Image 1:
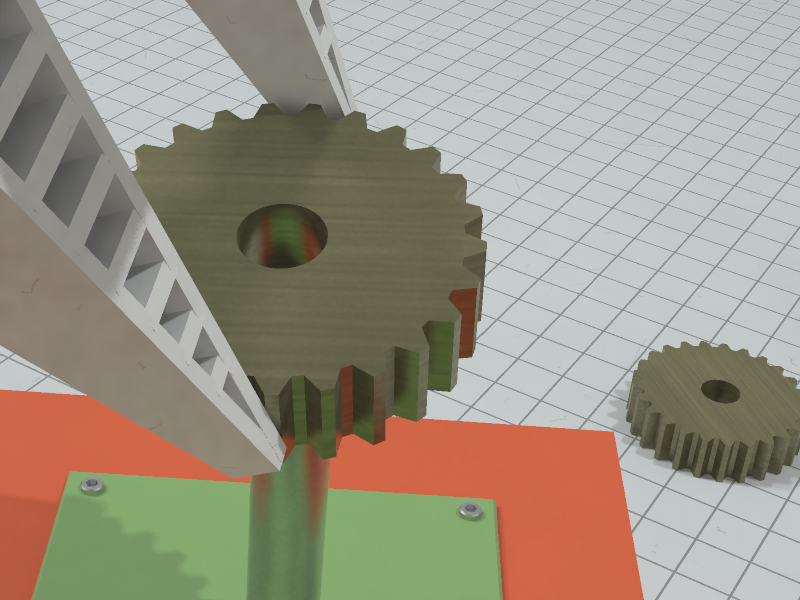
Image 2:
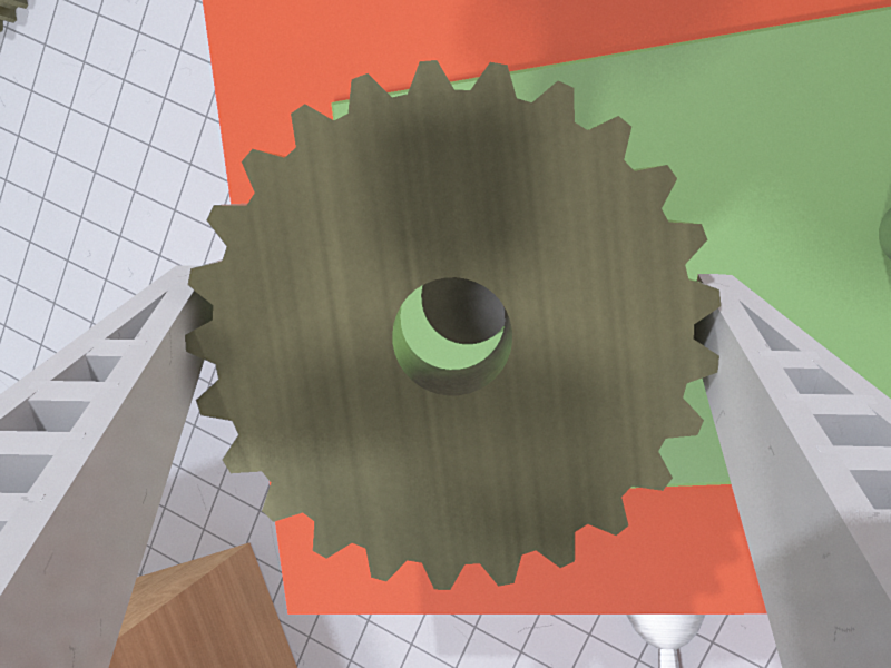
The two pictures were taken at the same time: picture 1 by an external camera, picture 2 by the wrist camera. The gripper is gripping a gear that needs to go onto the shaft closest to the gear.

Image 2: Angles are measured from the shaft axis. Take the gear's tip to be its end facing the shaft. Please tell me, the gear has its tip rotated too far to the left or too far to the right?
Too far to the left.

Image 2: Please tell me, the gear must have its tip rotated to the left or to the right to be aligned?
To the right.

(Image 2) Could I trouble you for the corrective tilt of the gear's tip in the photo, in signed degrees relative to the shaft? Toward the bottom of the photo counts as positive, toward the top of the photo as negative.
+2°

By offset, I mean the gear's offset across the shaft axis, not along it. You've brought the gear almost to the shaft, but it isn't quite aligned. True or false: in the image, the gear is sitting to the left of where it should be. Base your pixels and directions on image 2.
False

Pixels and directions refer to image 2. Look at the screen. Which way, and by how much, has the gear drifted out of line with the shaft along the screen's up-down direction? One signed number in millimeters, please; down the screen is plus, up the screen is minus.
+1.8 mm

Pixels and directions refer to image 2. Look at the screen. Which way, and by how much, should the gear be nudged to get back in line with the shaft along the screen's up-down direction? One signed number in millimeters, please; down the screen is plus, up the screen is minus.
-1.8 mm
